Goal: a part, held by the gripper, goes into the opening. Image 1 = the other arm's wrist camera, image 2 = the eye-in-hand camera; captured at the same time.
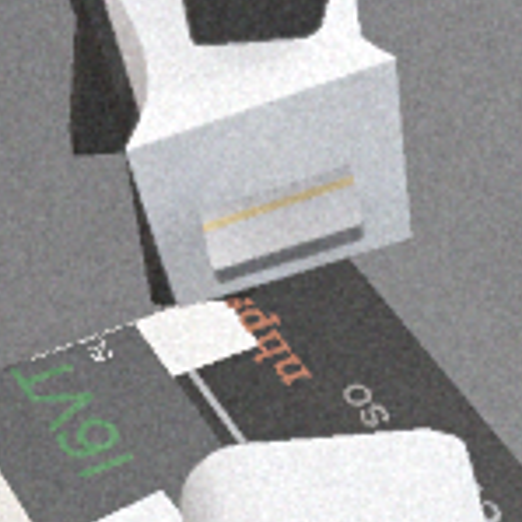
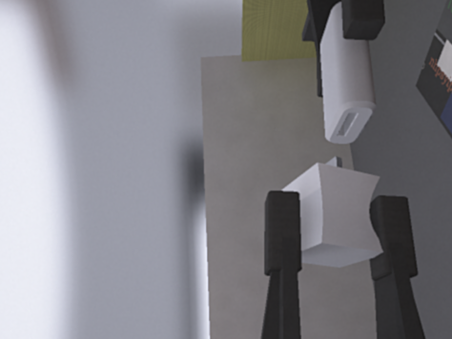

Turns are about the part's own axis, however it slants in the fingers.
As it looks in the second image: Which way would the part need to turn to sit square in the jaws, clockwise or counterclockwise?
Counterclockwise
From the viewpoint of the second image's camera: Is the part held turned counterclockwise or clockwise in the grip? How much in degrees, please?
19° clockwise
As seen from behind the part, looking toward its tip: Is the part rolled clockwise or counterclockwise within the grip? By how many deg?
19° clockwise
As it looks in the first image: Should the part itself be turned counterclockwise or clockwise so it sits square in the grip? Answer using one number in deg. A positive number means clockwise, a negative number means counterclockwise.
19
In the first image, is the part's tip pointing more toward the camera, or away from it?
Toward
